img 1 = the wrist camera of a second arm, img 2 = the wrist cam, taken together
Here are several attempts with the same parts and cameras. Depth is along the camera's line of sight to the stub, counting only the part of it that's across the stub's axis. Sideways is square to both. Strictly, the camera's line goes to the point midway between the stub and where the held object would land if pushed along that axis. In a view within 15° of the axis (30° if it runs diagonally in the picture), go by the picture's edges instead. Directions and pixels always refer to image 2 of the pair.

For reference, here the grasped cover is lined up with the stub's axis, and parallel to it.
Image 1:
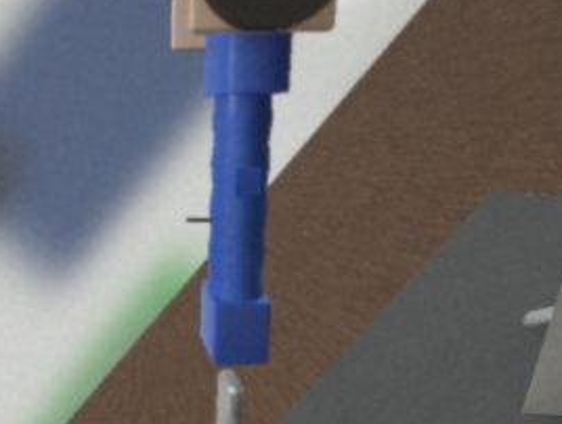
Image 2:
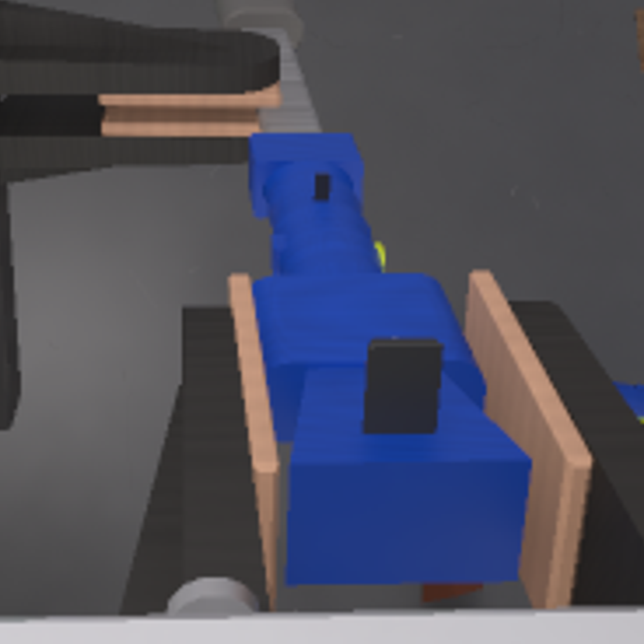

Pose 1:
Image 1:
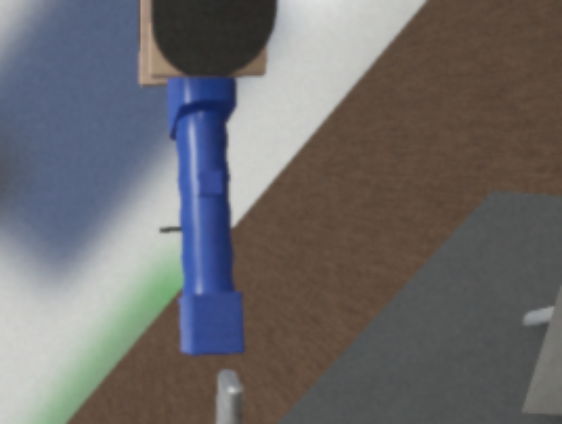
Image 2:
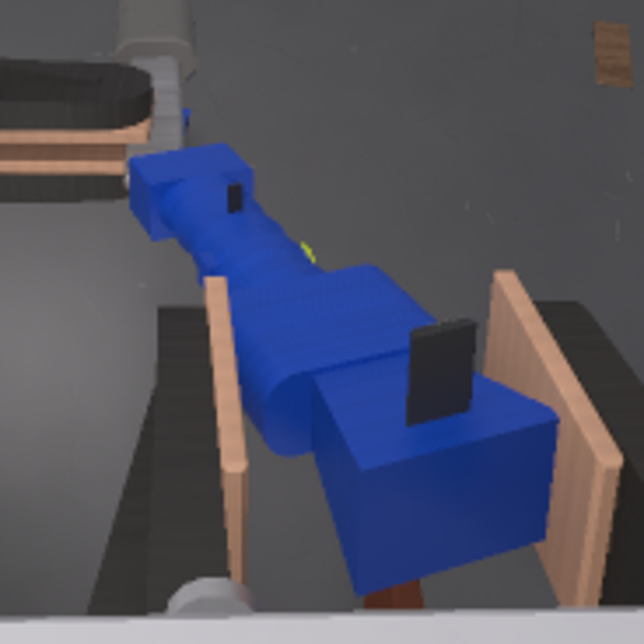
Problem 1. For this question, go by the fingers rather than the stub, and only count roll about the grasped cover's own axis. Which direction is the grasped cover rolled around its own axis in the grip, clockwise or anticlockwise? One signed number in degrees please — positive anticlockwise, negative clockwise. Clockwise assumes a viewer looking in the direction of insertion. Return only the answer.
0.7
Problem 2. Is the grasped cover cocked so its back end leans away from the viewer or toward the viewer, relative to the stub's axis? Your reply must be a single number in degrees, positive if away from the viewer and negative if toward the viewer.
-1.4
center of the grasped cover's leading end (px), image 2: (178, 176)
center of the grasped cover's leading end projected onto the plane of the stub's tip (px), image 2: (177, 166)
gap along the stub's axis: 3.1 mm

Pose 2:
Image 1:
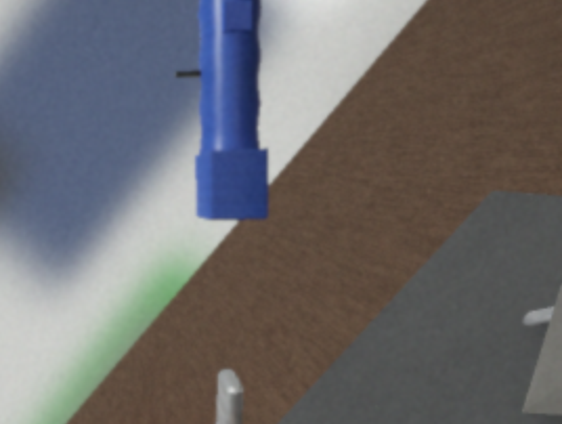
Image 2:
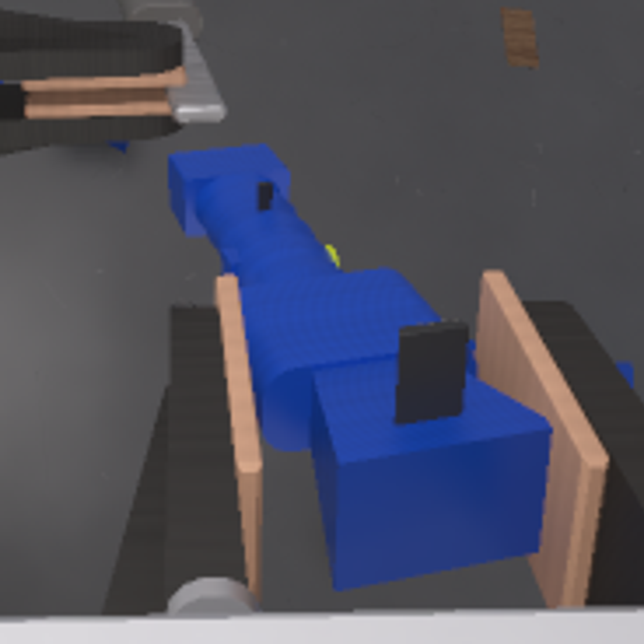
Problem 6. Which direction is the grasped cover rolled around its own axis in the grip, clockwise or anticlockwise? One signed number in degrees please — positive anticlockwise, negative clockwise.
0.2
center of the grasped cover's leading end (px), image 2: (218, 174)
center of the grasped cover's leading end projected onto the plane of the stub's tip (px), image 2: (192, 107)
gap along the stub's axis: 26.0 mm

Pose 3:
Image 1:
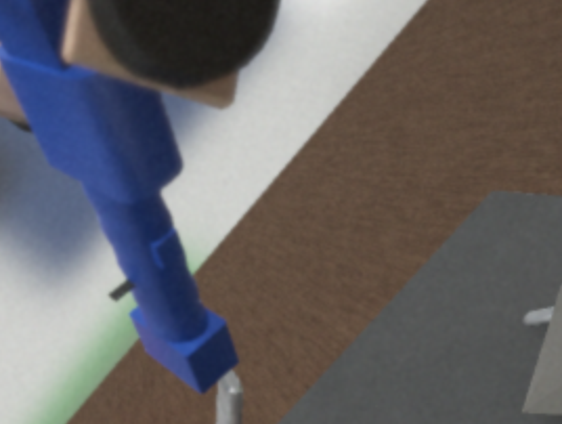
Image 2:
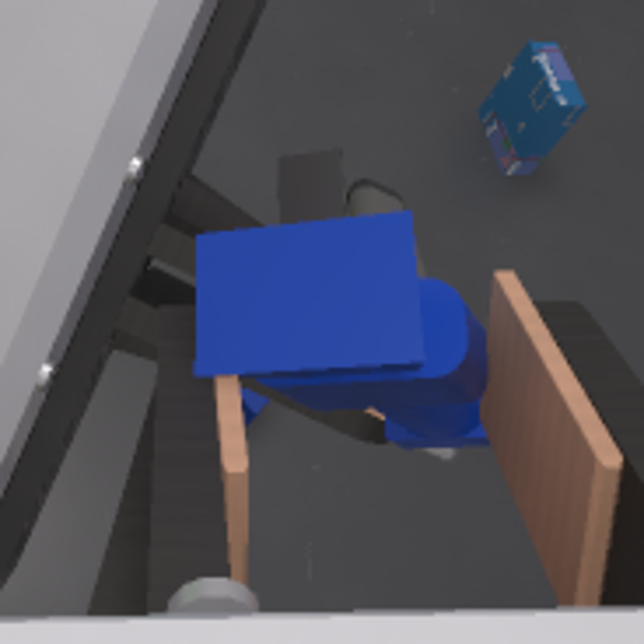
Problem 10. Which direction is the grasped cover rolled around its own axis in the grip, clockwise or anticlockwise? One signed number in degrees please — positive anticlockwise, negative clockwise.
-1.8
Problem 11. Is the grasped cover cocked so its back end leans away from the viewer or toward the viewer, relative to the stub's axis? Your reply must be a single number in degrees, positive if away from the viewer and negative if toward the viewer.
-32.8
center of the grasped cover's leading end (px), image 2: (452, 415)
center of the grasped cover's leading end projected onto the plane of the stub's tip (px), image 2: (449, 405)
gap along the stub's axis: 3.5 mm

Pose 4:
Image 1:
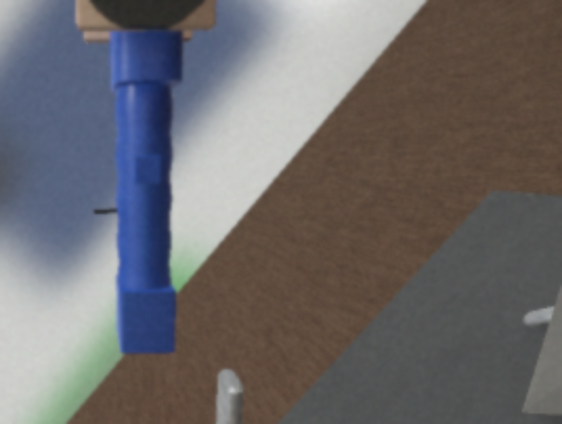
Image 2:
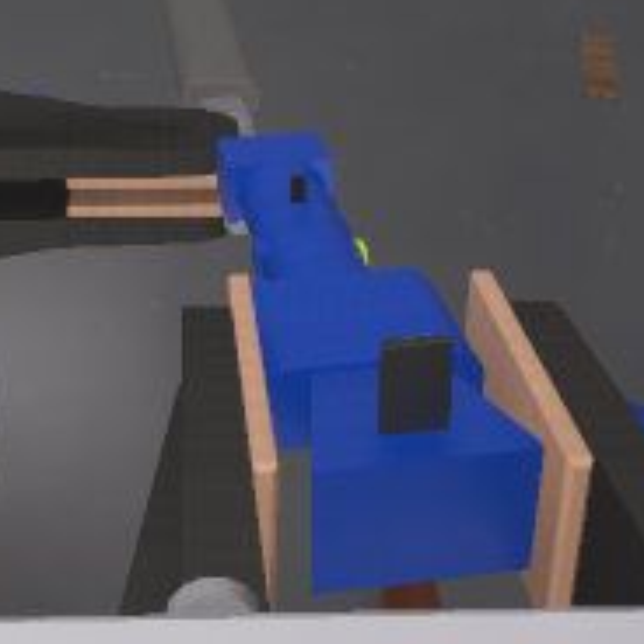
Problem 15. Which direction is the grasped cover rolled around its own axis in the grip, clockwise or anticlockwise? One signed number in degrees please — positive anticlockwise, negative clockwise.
2.1
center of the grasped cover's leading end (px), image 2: (267, 161)
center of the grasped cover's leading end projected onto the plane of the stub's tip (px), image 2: (261, 142)
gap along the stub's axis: 6.3 mm

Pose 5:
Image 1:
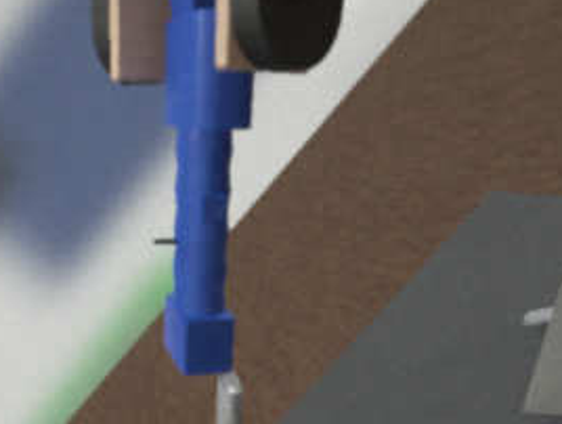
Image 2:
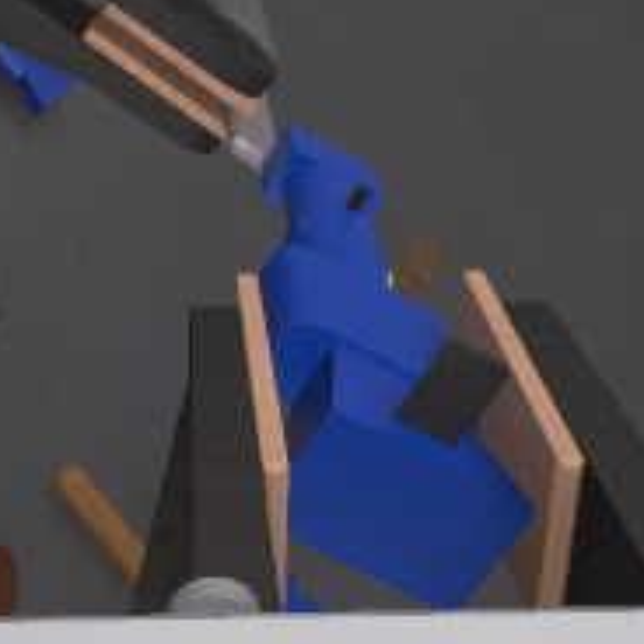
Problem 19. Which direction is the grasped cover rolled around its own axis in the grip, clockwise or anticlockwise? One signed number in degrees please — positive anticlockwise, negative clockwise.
-29.2
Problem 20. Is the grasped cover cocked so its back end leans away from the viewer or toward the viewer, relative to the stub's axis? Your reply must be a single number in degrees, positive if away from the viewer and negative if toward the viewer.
-1.6
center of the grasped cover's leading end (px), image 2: (317, 168)
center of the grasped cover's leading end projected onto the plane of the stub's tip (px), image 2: (316, 166)
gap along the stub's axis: 0.7 mm
